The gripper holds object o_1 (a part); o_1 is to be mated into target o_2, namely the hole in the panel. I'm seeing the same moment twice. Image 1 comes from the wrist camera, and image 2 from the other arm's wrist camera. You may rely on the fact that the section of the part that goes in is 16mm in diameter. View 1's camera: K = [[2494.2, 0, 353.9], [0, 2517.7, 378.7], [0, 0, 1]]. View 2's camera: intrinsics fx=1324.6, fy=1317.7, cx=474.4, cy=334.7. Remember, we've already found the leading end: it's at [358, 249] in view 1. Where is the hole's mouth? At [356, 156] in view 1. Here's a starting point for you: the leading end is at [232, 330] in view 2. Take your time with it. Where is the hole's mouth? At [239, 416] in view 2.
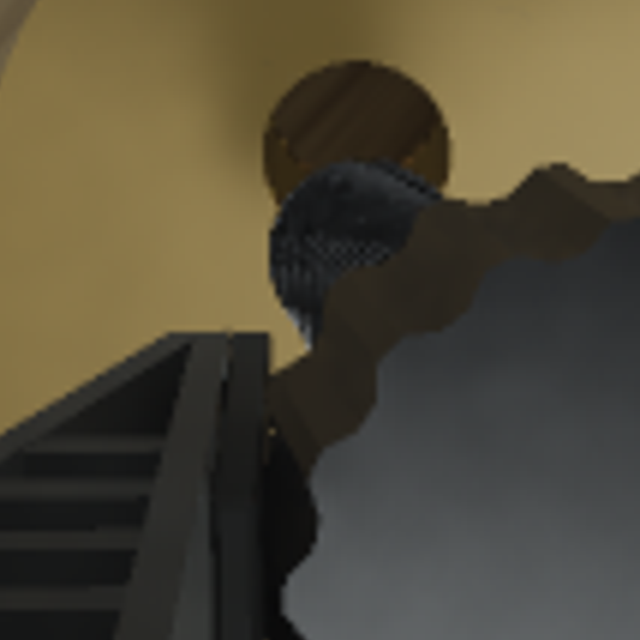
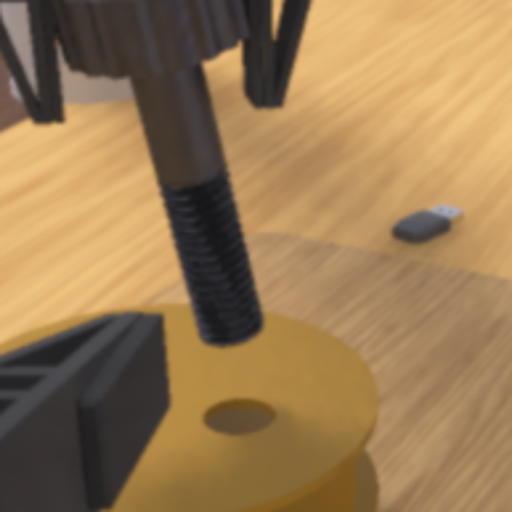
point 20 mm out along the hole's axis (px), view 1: [358, 206]
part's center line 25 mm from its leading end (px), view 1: [419, 318]
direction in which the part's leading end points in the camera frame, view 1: [-0.18, -0.25, 0.95]
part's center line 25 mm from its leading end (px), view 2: [208, 237]
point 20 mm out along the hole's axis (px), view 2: [234, 342]
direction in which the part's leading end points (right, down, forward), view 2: [0.11, 0.84, 0.53]
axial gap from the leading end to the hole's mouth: 21 mm
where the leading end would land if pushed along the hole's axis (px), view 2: [236, 409]
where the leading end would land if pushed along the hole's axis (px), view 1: [356, 192]
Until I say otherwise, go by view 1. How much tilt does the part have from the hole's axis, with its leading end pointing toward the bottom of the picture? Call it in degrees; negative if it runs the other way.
2
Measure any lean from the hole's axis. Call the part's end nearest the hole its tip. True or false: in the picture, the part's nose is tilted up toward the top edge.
False
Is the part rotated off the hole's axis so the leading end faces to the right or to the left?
left
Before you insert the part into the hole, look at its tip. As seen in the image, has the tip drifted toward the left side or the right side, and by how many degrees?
The left side, 10 degrees
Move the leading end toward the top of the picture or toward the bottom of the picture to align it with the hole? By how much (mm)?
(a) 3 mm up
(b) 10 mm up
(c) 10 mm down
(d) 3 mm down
a
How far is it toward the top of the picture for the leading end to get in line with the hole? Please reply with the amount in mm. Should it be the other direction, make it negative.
3
